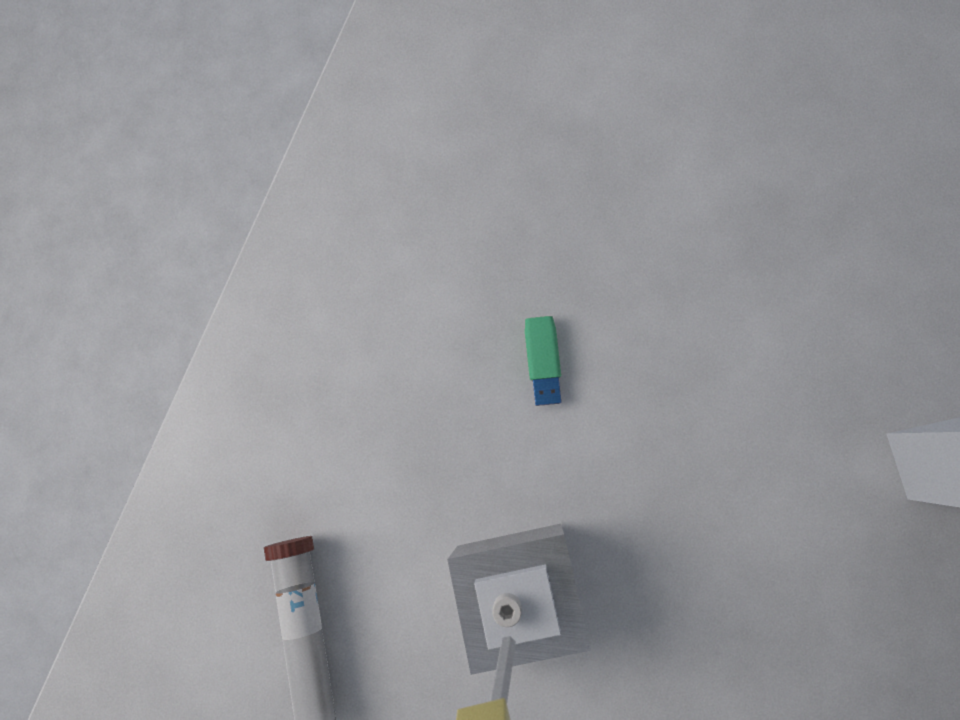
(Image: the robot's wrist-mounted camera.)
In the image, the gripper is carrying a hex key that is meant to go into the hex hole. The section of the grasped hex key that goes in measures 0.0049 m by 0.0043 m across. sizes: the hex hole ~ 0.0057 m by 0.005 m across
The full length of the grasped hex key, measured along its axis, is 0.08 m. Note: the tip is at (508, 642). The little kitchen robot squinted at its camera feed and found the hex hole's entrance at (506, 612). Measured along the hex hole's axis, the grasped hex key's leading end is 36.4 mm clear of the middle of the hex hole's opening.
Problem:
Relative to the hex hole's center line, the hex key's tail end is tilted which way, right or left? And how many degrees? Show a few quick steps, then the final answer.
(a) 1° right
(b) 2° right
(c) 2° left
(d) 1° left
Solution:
Tip at (508, 642)
30 mm back along its center line: (499, 697)
If it were straight, that would be at (503, 677)
The difference has a component of 4.7 px left
At about 3.7 px/mm, that's 4.7 / 3.7 = 1.3 mm
Its tail end leans asin(1.3 / 30) = 2° that way, so its tip points right
=> c
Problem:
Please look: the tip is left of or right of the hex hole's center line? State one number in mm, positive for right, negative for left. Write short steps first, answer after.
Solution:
Tip at (508, 642), hex hole at (506, 612)
Gap along the axis ≈ 36.4 mm
Pushed straight in, it lands at (512, 612)
Its miss has a component of 5.7 px right
Scale that way ≈ 2.67 px/mm
Offset = 5.7 / 2.67 = 2.1 mm
=> 2.1
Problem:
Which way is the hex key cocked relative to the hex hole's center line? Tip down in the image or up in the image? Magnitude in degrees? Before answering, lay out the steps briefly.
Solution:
Tip at (508, 642)
30 mm back along its center line: (499, 697)
If it were straight, that would be at (503, 677)
The difference has a component of 21.2 px down in the image
At about 3.93 px/mm, that's 21.2 / 3.93 = 5.4 mm
Its tail end leans asin(5.4 / 30) = 10° that way, so its tip points up in the image
=> Up, 10°
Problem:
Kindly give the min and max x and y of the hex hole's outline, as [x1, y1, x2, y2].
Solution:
[499, 605, 514, 619]
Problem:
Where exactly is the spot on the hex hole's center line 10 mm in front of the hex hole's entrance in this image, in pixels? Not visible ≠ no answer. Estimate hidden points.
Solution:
(505, 619)
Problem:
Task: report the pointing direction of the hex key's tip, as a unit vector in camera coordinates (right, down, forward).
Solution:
[0.13, -0.04, 0.99]
